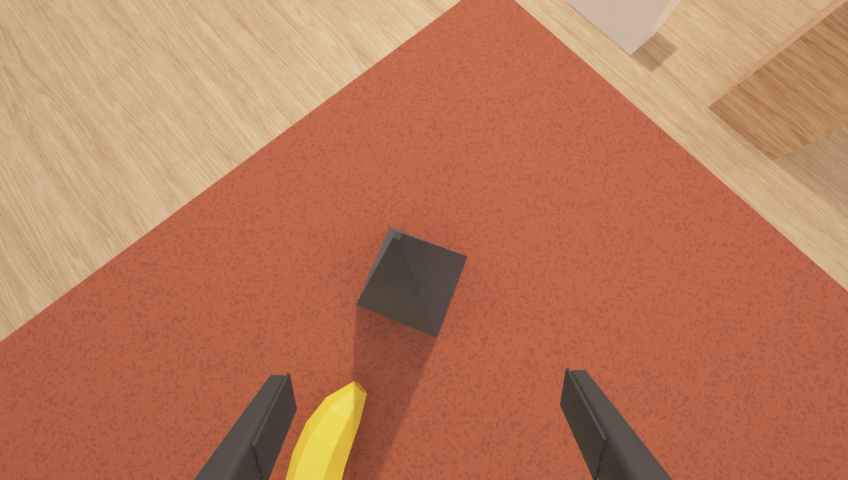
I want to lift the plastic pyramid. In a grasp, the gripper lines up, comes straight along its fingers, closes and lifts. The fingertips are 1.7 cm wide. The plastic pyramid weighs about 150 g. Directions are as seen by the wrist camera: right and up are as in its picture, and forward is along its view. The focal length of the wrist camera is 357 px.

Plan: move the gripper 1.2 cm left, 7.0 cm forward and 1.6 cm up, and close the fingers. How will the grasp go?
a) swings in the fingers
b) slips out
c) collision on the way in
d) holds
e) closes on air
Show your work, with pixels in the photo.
Open fingertips: (318, 310) and (493, 307)
Their height above the table: 4.4 cm
Way in: clear.
The fingers overlap it by 1.3 cm from their tips.
They meet a corner or a slope.
That's too steep for friction to hold.
Answer: b

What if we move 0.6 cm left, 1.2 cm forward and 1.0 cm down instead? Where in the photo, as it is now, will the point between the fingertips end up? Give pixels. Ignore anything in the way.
(412, 402)

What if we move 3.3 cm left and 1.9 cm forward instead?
(347, 370)

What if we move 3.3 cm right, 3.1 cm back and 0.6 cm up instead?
(547, 414)

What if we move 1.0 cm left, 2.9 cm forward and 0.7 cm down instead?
(405, 377)
